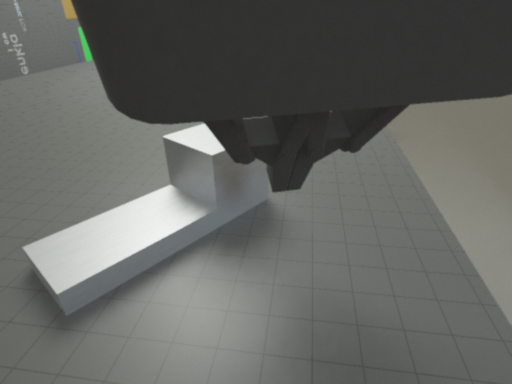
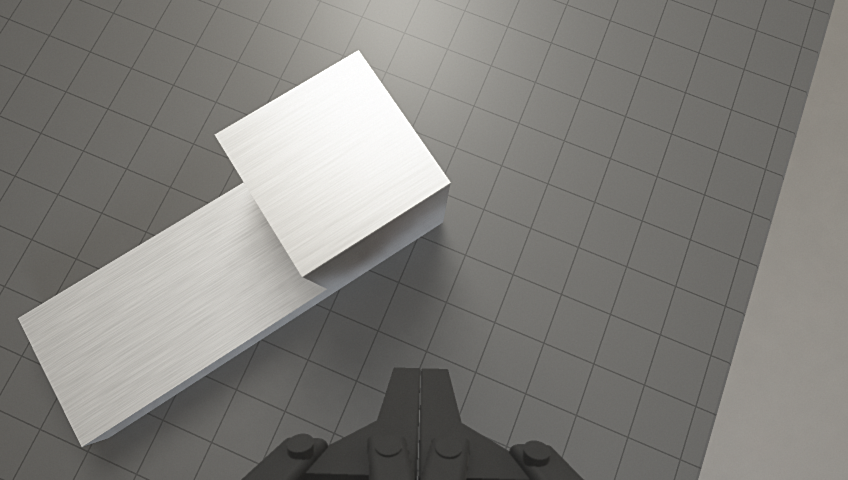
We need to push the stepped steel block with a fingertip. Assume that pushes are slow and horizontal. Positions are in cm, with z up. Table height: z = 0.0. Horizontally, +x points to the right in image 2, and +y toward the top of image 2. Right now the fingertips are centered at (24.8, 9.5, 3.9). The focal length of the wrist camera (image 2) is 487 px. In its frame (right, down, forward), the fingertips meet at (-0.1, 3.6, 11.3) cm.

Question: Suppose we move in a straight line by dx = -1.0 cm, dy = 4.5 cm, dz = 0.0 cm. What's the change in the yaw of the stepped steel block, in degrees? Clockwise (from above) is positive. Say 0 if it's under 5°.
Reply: -12

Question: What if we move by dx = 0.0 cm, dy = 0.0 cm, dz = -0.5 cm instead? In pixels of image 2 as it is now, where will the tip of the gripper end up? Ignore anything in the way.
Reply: (420, 389)
